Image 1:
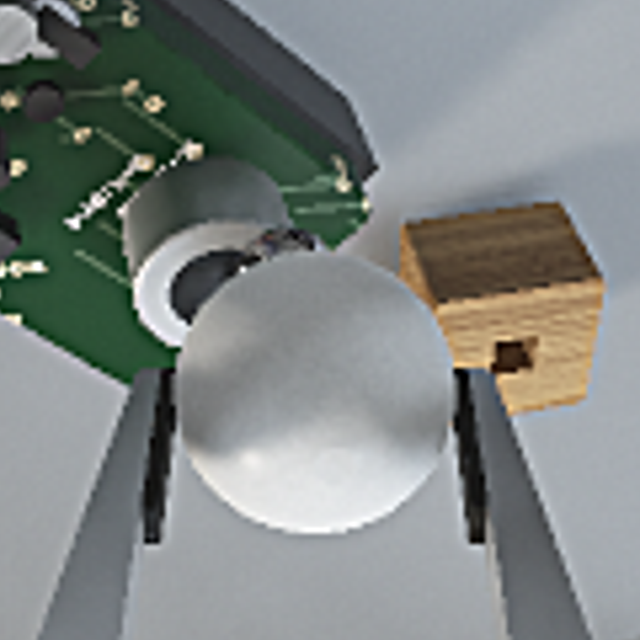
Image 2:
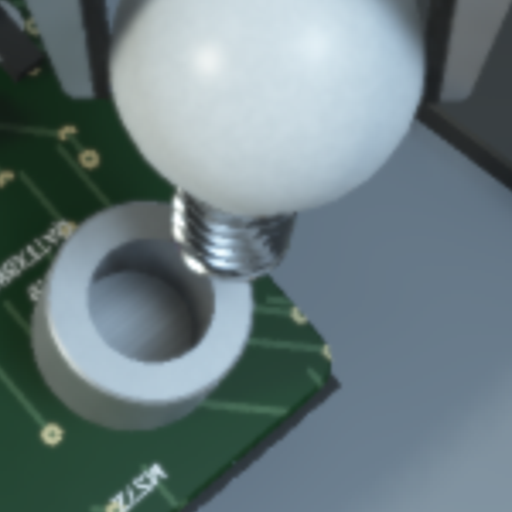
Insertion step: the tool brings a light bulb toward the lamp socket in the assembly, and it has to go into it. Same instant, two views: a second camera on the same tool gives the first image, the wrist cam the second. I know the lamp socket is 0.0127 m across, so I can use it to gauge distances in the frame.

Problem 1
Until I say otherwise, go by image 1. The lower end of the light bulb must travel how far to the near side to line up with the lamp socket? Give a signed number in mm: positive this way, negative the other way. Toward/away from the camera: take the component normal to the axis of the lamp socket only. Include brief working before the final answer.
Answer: Image 1: leading end at [283, 272], lamp socket at [221, 290]
Image 2: leading end at [229, 233], lamp socket at [151, 300]
Let g be the gap along the axis, d the offset away from image 1's camera, and s the offset to the right in image 1
s ≈ 7.6 mm
In image 1 it looks -0.2 mm out along the axis: 0.67 g + 0.74 d - 0.03 s = -0.2
In image 2 it looks 9.4 mm out along the axis: 0.31 g - 0.74 d + 0.6 s = 9.4
Solving: g = 5.0 mm, d = -4.5 mm
Final answer: -4.5

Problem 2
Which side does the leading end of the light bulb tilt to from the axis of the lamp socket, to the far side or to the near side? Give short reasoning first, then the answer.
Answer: If it were straight, the light bulb would be seen about 42° from end-on
It's seen about 25° from end-on
Its tail end leans 42 - 25 = 17° to the near side, so its leading end points to the far side
Final answer: Far side

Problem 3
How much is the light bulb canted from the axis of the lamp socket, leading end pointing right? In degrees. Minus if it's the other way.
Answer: 2
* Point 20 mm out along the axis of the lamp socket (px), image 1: [251, 410]
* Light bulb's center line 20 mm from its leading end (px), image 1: [305, 354]
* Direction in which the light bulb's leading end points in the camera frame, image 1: [-0.13, -0.41, 0.90]
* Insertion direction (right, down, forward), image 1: [-0.21, -0.64, 0.74]
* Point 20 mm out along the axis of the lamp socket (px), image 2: [188, 241]
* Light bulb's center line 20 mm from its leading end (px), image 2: [255, 110]
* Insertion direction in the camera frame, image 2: [-0.24, 0.32, 0.92]
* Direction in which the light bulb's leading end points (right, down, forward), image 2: [-0.15, 0.57, 0.81]
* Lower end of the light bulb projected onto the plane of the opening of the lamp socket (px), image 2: [219, 248]
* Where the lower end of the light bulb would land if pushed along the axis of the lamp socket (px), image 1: [275, 245]

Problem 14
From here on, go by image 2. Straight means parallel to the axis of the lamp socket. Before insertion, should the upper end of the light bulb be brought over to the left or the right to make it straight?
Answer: right

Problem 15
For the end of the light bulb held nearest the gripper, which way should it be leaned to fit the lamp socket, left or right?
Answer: right

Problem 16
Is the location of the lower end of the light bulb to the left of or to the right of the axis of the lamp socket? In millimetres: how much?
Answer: 6.7 mm right
